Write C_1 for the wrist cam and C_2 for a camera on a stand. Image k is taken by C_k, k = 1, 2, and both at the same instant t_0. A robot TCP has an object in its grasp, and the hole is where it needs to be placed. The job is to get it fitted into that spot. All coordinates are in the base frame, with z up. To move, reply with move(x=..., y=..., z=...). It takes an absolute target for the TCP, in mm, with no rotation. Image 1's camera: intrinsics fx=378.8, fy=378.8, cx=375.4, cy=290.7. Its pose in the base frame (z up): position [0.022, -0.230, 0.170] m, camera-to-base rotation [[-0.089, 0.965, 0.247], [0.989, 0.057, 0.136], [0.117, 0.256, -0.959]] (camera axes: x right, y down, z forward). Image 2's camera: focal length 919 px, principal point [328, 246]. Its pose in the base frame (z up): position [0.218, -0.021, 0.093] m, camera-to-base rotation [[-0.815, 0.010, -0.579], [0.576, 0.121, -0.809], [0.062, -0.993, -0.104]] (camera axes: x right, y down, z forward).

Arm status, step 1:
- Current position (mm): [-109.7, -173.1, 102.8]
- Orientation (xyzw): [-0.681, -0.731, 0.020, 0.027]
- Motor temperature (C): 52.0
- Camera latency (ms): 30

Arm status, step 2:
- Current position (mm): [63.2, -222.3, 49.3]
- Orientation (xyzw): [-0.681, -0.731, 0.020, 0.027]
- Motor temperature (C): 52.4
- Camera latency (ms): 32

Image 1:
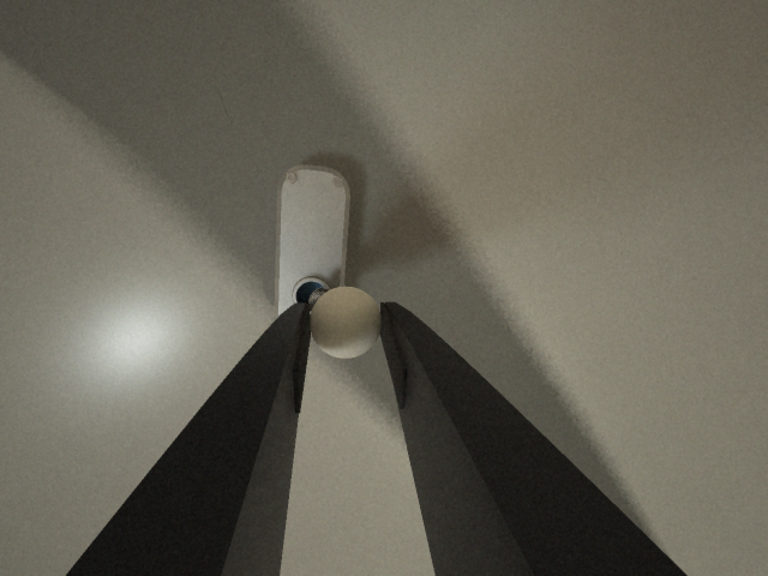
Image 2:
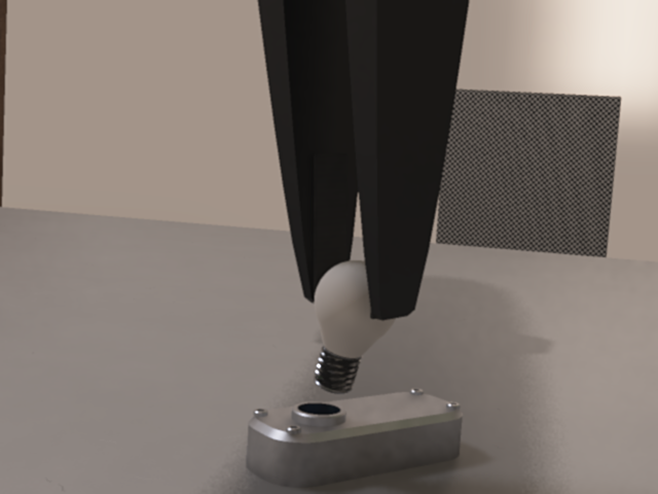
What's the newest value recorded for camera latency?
32 ms

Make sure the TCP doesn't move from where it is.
move(x=63.2, y=-222.3, z=49.3)
